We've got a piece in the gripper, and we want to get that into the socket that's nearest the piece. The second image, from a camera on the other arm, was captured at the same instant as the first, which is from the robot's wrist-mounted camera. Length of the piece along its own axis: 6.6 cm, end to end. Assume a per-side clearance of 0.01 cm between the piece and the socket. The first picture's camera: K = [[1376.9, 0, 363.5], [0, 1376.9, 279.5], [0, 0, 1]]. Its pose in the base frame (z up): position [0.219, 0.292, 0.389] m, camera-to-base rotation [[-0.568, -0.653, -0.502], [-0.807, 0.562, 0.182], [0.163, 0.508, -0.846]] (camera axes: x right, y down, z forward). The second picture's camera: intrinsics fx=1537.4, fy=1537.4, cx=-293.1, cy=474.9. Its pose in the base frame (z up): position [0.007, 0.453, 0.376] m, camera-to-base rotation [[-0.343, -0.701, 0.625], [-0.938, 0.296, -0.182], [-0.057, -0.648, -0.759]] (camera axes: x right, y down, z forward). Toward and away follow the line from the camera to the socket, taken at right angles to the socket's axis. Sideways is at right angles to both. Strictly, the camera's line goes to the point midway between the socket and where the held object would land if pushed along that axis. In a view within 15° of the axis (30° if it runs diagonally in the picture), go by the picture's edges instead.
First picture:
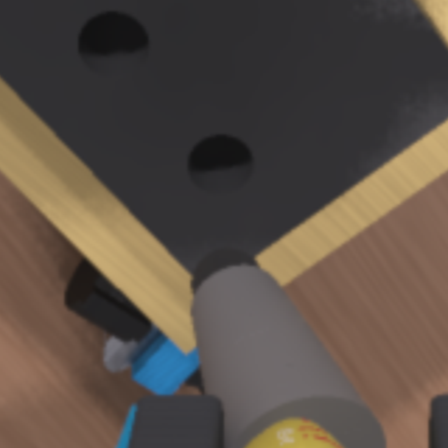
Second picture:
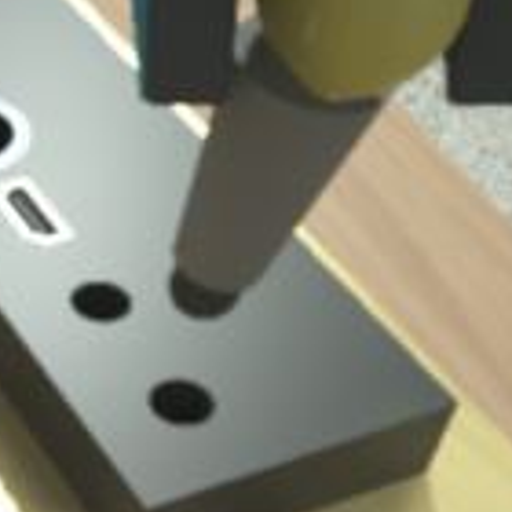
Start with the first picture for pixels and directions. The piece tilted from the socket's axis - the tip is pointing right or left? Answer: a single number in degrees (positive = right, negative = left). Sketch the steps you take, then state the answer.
Tip at (223, 273)
30 mm back along its center line: (278, 403)
If it were straight, that would be at (242, 399)
The difference has a component of 35.3 px right
At about 8.36 px/mm, that's 35.3 / 8.36 = 4.2 mm
Its back end leans asin(4.2 / 30) = 8° that way, so its tip points left
Final answer: -8

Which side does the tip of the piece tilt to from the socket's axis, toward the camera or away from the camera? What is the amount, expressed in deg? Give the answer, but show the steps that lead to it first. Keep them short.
If it were straight, the piece would be seen about 31° from end-on
It's seen about 35° from end-on
Its back end leans 35 - 31 = 4° away from the camera, so its tip points toward the camera
Final answer: toward, 4°

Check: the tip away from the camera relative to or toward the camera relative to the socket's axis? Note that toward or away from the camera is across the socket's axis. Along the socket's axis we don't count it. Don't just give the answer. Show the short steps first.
The first picture: tip at (223, 273), socket at (220, 165)
The second picture: tip at (198, 298), socket at (181, 402)
Let g be the gap along the axis, d the offset away from the first picture's camera, and s the offset to the right in the first picture
s ≈ -2.1 mm
In the first picture it looks 14.7 mm out along the axis: 0.44 g + 0.9 d + 0.01 s = 14.7
In the second picture it looks 14.6 mm out along the axis: 0.7 g - 0.7 d + 0.14 s = 14.6
Solving: g = 25.3 mm, d = 4.0 mm
Final answer: away

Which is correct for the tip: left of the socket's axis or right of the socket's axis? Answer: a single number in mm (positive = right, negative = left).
-2.1
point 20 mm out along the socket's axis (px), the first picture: (231, 227)
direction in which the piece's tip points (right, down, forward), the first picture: [-0.30, -0.53, 0.79]
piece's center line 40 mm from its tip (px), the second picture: (309, 71)
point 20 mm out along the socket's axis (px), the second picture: (206, 307)
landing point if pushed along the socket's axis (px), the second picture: (167, 420)
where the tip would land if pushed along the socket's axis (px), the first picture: (210, 190)

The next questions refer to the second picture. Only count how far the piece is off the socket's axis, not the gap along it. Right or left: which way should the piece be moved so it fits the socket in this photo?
right
